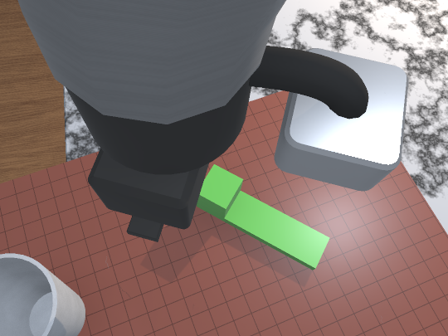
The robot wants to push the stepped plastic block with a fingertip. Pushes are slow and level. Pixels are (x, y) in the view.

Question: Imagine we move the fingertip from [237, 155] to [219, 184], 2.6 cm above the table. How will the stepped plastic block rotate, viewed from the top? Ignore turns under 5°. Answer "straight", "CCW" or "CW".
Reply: CCW

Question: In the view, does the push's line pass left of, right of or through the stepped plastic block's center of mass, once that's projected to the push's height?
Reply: Left of it

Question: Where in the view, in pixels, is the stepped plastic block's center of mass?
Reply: [244, 209]
